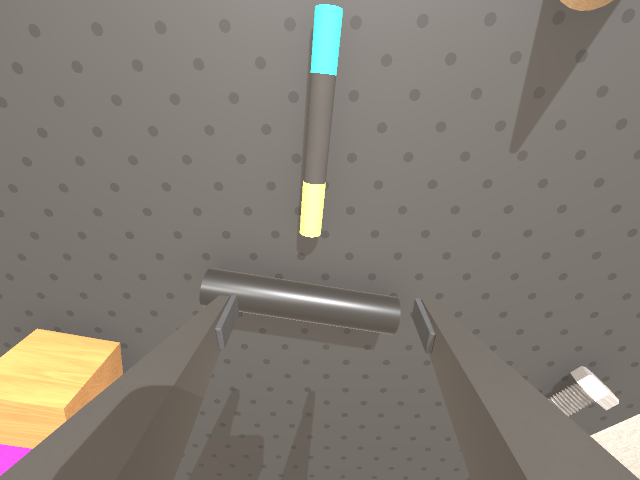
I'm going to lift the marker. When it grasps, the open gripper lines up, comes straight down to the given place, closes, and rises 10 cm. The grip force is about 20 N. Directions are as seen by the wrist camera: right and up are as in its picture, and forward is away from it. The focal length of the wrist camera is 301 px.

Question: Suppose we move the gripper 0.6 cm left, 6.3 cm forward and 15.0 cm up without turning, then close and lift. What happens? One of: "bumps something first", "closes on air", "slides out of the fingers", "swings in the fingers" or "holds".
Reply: holds

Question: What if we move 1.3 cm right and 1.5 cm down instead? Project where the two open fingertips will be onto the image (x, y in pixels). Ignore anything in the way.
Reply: [273, 344] and [448, 347]

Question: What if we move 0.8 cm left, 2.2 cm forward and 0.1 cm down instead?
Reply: [233, 295] and [379, 298]

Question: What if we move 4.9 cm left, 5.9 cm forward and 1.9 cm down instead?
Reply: [182, 315] and [296, 318]

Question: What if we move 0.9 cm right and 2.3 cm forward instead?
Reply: [270, 293] and [416, 296]

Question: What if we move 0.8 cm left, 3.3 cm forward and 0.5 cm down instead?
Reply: [239, 299] and [375, 301]

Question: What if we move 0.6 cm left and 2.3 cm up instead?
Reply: [223, 243] and [397, 246]

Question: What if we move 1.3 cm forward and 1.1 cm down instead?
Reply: [246, 324] and [403, 327]

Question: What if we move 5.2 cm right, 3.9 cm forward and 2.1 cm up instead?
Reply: [361, 247] and [492, 249]
